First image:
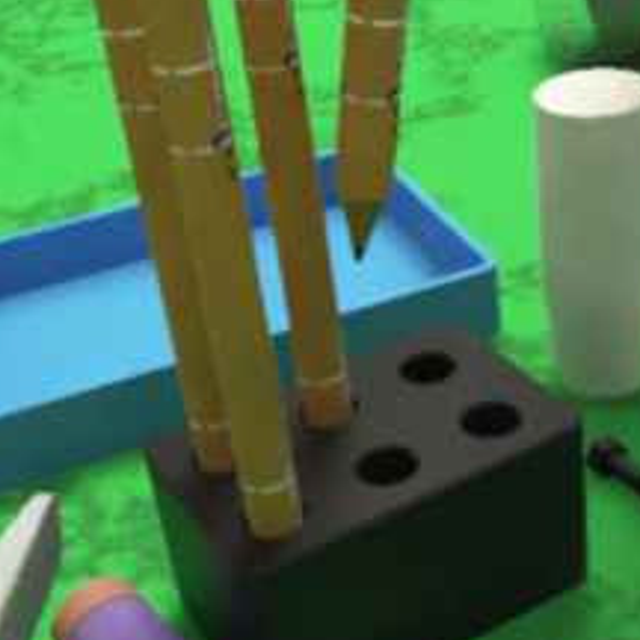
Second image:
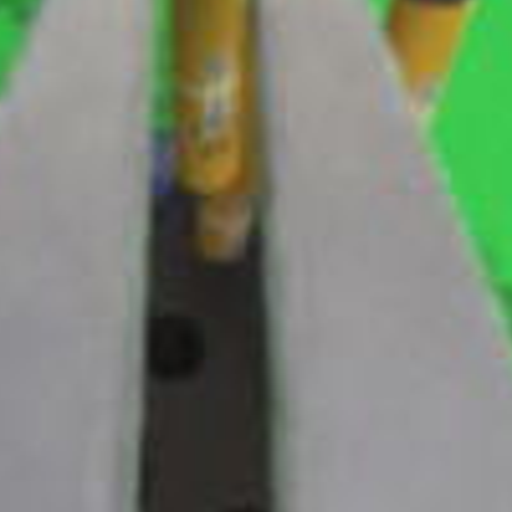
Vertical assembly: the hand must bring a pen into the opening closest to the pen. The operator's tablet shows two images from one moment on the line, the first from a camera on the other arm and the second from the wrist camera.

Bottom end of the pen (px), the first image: [358, 261]
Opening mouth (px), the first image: [386, 464]
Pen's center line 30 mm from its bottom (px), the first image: [371, 80]
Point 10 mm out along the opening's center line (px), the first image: [380, 418]
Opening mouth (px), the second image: [170, 343]
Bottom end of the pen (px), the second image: [204, 198]
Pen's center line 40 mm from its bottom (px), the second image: [204, 59]
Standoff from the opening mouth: 40.7 mm
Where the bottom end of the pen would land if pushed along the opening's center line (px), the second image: [171, 344]
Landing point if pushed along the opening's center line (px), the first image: [386, 464]

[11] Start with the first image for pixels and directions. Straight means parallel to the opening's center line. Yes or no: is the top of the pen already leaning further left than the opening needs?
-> no

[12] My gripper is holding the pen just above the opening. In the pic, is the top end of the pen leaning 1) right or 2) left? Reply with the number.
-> 1

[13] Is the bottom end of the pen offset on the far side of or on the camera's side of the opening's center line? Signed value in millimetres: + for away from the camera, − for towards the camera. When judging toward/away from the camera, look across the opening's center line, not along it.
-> 0.2

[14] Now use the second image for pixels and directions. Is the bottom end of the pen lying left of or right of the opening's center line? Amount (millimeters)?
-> Right, 0.2 mm
